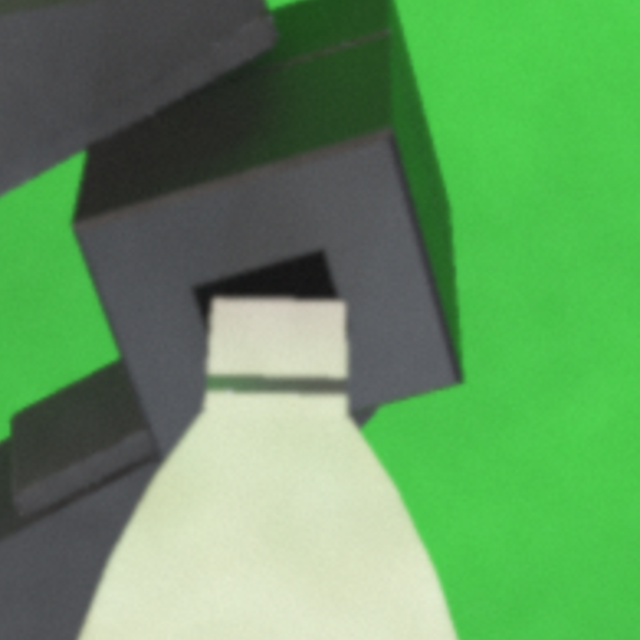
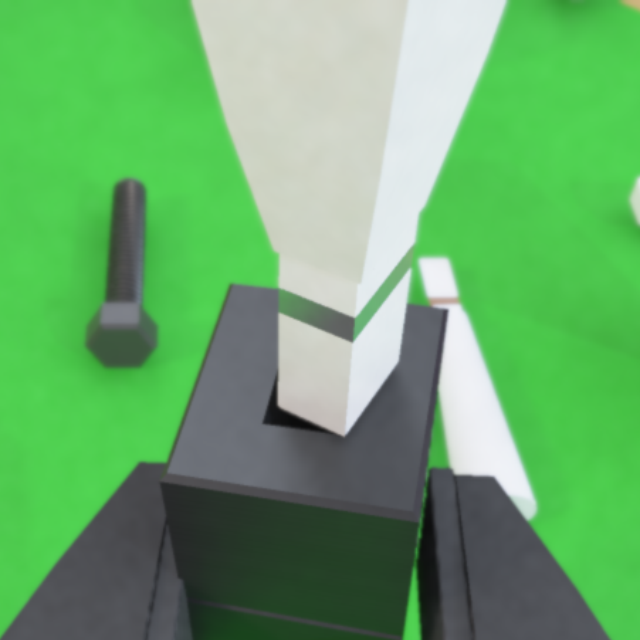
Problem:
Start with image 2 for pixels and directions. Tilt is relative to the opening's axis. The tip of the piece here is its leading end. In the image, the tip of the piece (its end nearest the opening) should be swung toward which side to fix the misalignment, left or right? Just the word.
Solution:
right
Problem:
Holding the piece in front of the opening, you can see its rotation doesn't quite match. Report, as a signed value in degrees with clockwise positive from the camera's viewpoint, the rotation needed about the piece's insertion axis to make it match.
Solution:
-19 degrees
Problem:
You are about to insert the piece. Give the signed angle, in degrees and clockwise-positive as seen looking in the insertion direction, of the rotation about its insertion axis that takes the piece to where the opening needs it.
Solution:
-19°
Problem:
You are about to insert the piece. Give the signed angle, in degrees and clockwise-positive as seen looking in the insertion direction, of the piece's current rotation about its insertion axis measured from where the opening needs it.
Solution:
+19°
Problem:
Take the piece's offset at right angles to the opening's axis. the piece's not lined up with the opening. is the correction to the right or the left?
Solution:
to the left
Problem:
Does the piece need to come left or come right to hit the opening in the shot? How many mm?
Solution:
Left, 1.6 mm
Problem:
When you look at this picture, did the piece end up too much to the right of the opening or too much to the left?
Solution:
right
